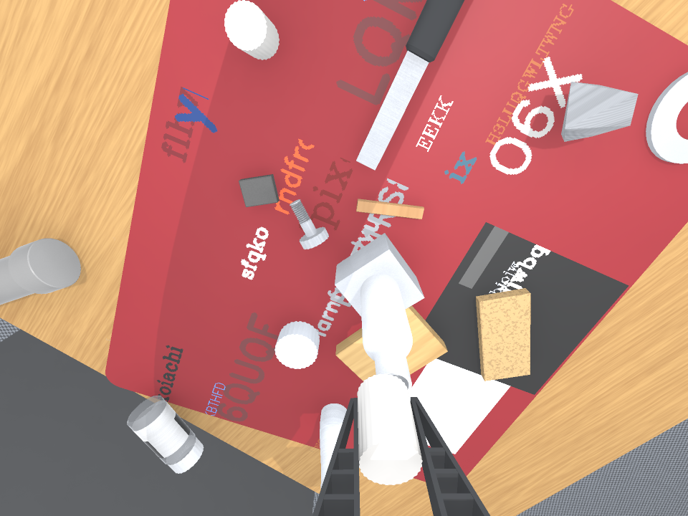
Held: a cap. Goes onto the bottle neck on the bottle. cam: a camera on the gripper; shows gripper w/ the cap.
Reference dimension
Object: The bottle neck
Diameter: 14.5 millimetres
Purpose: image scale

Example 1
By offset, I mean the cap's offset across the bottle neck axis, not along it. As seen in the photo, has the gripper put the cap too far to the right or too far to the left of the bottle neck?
It has put it too far to the left.
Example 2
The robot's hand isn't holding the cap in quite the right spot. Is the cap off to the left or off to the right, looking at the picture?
It's off to the left.
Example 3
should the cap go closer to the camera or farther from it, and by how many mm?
farther from the camera, 1.3 mm
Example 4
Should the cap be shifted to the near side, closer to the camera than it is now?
No
